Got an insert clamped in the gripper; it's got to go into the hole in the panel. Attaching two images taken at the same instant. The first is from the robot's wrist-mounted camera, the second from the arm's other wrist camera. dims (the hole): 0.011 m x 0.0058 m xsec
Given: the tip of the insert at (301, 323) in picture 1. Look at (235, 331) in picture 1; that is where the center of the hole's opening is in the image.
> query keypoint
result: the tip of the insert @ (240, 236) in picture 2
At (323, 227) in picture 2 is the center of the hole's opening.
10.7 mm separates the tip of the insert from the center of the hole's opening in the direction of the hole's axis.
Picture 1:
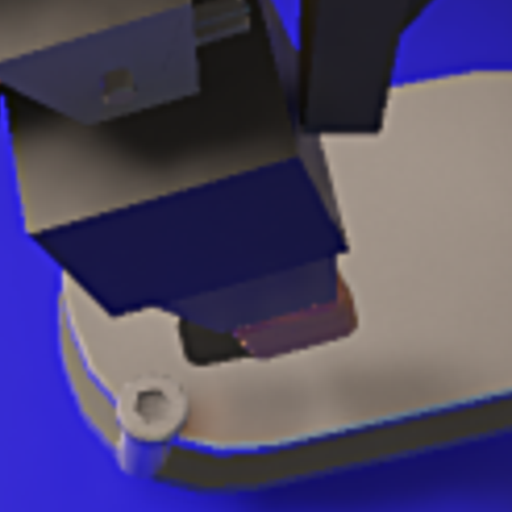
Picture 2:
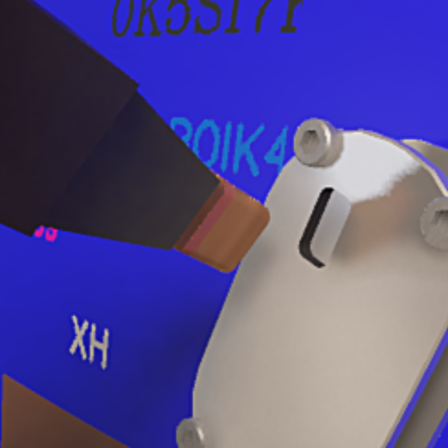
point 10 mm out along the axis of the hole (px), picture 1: (247, 292)
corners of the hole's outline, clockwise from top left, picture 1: (173, 314), (282, 292), (298, 347), (187, 369)
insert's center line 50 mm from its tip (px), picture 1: (157, 112)
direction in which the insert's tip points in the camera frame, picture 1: [0.27, 0.43, 0.86]
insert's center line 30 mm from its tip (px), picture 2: (87, 147)
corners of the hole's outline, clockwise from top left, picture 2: (324, 182), (354, 201), (323, 272), (295, 251)
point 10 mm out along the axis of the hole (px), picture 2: (275, 226)
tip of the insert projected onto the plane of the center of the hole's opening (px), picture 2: (293, 236)
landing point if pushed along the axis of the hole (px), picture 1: (285, 363)
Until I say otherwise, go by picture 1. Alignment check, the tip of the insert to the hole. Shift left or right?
left
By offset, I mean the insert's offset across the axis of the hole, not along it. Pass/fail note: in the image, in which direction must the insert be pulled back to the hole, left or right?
Left
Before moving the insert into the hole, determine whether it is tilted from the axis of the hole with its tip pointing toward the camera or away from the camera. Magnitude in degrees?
away, 10.7°
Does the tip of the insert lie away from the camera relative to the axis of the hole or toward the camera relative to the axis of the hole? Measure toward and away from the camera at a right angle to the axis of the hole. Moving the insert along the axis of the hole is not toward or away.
toward
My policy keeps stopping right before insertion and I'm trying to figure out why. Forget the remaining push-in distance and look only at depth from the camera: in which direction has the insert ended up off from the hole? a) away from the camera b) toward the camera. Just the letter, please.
b
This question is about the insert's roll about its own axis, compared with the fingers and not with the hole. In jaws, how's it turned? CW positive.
-11.9°
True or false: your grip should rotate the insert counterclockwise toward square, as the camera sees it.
False
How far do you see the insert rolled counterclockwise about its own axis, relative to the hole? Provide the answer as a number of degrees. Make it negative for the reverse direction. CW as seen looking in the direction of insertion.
-2.3
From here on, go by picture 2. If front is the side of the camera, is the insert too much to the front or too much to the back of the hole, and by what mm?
Too much to the back, 5.5 mm.
